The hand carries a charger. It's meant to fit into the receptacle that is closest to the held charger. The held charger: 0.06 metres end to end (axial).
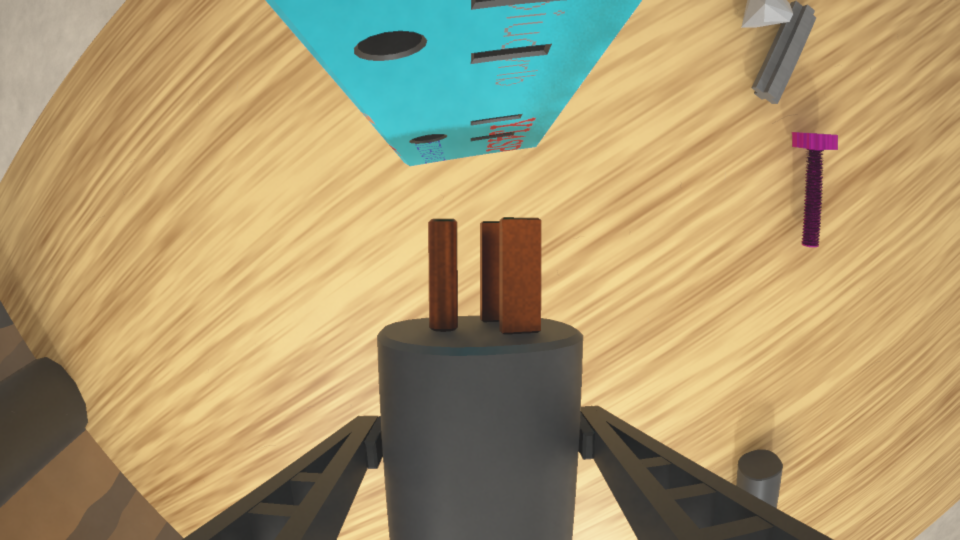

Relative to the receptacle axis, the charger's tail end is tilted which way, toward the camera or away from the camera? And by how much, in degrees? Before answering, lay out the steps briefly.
If it were straight, the charger would be seen about 88° from end-on
It's seen about 87° from end-on
Its tail end leans 88 - 87 = 1° toward the camera, so its tip points away from the camera
Answer: 1° toward
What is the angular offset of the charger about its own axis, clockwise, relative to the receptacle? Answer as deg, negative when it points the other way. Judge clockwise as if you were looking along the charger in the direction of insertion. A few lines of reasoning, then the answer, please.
Across its tip, its midline runs from [428, 218] to [525, 219]
Matched to the receptacle, that would run from [428, 219] to [528, 219]
So it's rolled about 13° clockwise
Answer: 13
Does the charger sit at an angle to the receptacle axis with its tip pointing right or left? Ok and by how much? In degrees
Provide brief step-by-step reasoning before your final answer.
Tip at [478, 219]
50 mm back along its center line: [479, 500]
If it were straight, that would be at [521, 495]
The difference has a component of 42.0 px left
At about 5.52 px/mm, that's 42.0 / 5.52 = 7.6 mm
Its tail end leans asin(7.6 / 50) = 9° that way, so its tip points right
Answer: 9° right
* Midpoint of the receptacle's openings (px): [463, 133]
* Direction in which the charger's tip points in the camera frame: [0.00, -1.00, -0.05]
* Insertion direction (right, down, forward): [-0.16, -0.99, -0.06]
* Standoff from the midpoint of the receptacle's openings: 14.5 mm
